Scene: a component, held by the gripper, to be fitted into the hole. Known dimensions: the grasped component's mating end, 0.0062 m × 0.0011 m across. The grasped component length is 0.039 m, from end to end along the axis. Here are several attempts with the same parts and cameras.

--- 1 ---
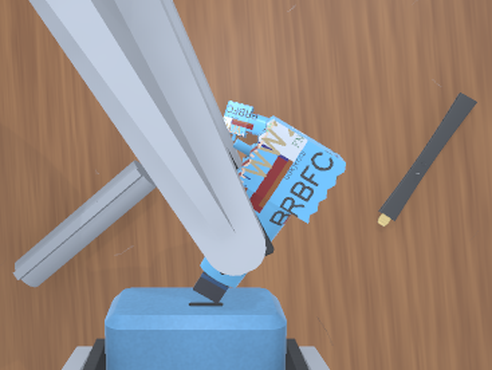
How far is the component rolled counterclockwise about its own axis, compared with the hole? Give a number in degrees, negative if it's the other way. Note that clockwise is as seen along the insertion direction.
-4
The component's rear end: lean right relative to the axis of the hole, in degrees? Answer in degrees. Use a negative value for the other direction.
30
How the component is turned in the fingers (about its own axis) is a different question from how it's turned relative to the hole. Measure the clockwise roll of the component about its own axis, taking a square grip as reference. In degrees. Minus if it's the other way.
0
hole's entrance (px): (206, 304)
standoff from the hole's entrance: 2 mm

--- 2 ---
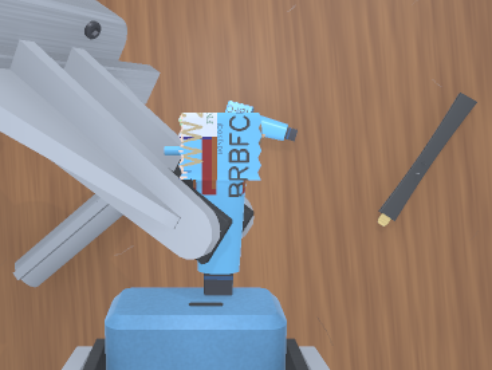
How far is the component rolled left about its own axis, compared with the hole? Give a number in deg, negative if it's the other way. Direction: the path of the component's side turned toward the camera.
2
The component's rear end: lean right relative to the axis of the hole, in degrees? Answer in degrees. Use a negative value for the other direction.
0
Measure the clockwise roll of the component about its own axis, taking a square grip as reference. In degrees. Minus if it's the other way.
-30
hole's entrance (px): (206, 304)
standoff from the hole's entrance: 1 mm
